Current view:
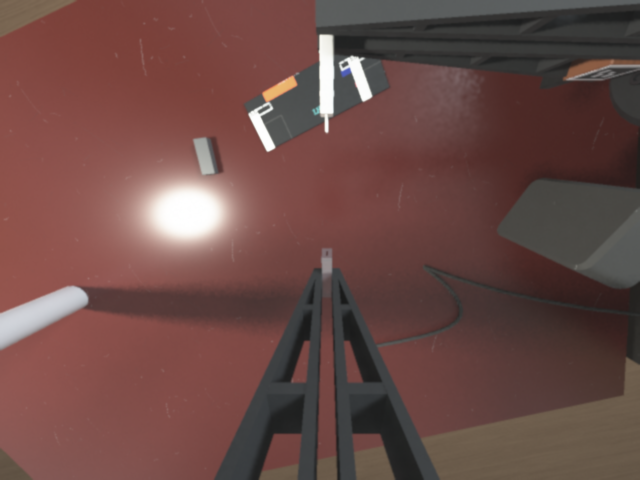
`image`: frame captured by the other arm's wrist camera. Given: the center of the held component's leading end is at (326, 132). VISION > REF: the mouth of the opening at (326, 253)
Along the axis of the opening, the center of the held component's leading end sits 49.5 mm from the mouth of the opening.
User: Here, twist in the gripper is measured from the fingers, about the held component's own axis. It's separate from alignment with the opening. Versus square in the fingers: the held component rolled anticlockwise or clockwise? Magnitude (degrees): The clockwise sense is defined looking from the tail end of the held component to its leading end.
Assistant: Hard to tell from this view: probably between 20 degrees clockwise and 19 degrees anticlockwise. I'd look again from closer, or from another side.
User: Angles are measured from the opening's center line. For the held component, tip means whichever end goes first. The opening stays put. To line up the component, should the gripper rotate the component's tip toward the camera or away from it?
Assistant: Rotate the tip 7° away from the camera.
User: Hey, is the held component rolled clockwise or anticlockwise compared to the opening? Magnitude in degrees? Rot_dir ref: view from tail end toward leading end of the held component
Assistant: Hard to tell from this view: probably between 4 degrees clockwise and 35 degrees anticlockwise. A closer look or another angle would help.
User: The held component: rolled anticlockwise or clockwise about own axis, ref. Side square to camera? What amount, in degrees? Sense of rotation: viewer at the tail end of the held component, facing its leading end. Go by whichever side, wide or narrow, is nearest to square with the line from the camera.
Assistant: Hard to tell from this view: probably between 12 degrees clockwise and 27 degrees anticlockwise. I'd look again from closer, or from another side.
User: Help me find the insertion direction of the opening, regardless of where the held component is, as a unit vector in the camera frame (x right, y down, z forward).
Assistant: [0.00, 0.87, 0.49]
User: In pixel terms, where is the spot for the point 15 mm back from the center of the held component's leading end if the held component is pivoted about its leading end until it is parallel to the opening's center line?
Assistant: (326, 79)
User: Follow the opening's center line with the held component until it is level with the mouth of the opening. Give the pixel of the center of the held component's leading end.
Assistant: (326, 253)
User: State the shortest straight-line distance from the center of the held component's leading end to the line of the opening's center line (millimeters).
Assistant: 0.1 mm
